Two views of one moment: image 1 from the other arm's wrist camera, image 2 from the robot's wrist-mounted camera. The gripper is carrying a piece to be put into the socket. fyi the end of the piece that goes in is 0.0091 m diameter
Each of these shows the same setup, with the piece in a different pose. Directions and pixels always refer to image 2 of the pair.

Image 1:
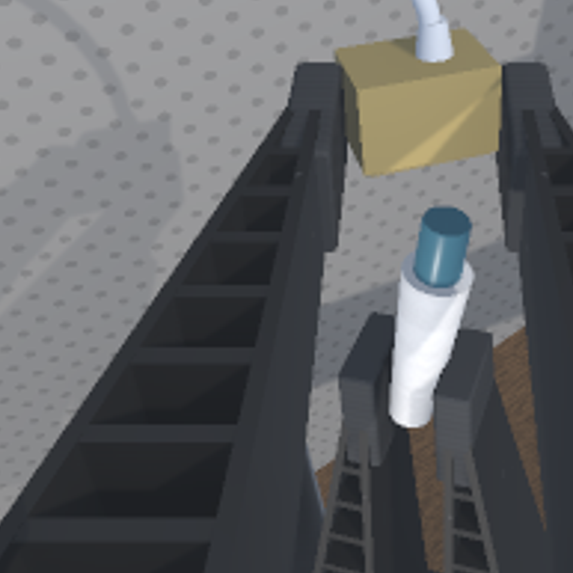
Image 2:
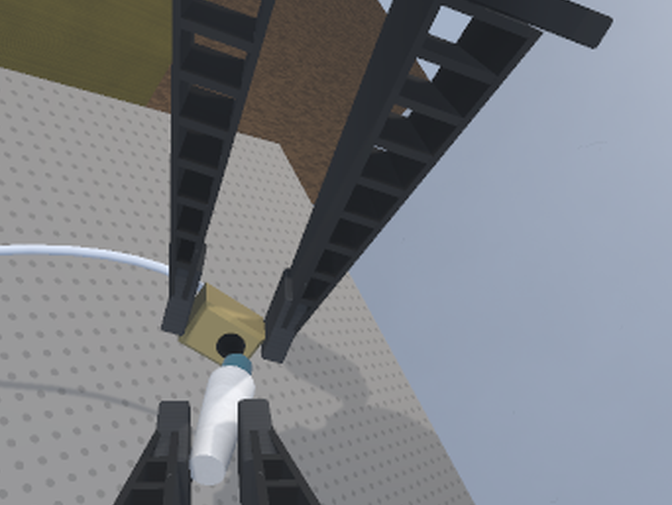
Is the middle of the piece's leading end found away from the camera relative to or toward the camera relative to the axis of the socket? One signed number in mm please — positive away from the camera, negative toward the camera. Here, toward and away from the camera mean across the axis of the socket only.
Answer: -1.1
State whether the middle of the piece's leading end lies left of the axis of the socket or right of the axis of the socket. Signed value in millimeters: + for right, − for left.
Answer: 1.6
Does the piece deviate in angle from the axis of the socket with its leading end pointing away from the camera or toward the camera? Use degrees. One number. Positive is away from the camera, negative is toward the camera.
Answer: 1.1
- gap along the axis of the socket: 15.1 mm

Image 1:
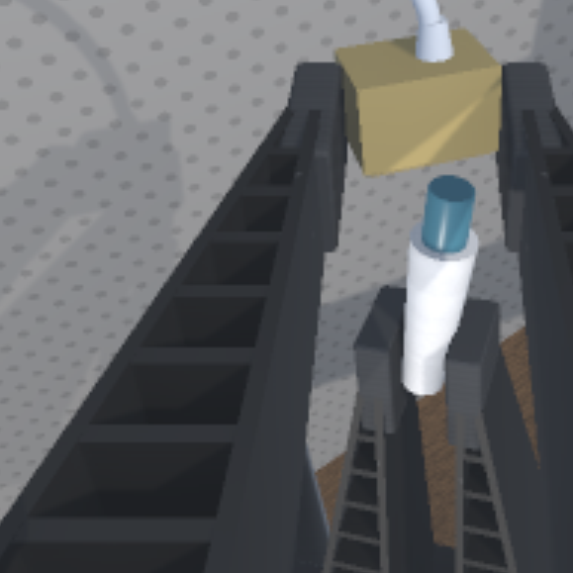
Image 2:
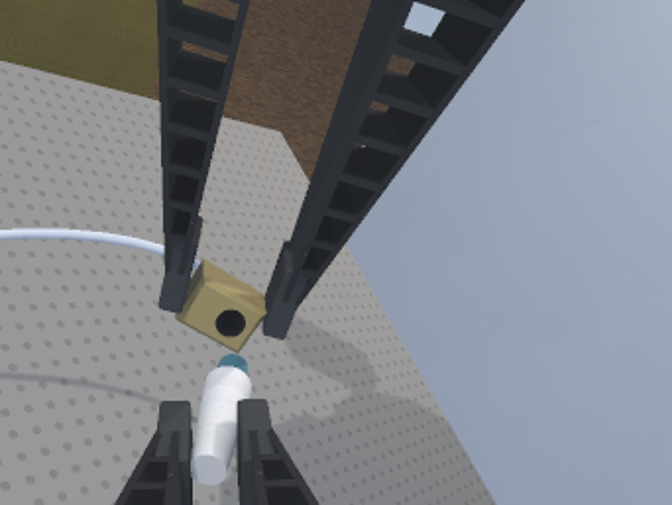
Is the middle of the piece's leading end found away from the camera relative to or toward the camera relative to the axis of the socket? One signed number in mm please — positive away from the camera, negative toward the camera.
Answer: 7.4
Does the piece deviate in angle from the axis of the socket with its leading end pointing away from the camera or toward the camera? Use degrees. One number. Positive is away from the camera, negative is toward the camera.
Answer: 1.5
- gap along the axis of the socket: 14.0 mm

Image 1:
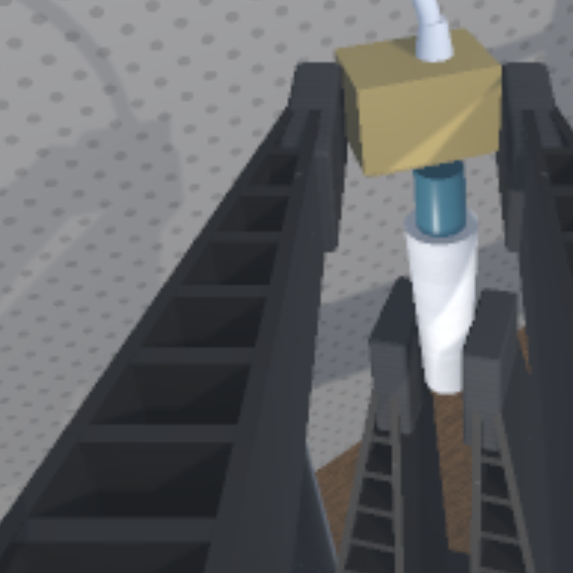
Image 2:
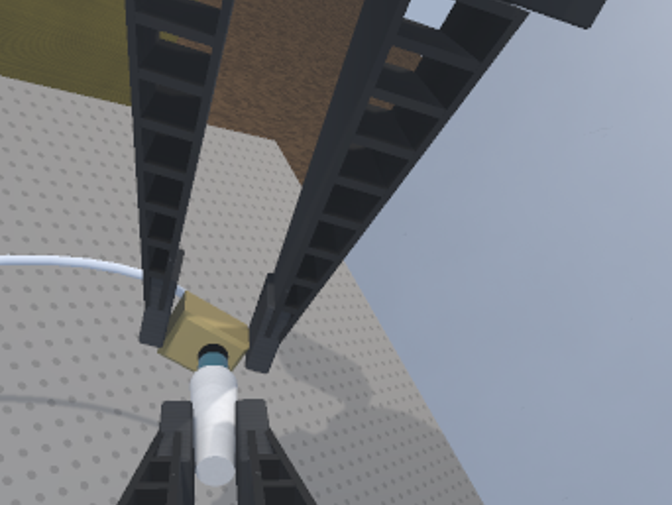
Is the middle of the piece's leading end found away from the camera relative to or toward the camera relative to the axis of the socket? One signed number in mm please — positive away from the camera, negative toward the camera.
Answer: 0.0
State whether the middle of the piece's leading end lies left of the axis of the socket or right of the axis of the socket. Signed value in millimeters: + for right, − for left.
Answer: 0.0
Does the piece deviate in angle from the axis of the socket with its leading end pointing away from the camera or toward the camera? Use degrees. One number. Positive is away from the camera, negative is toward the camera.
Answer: 0.0
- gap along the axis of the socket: 4.8 mm
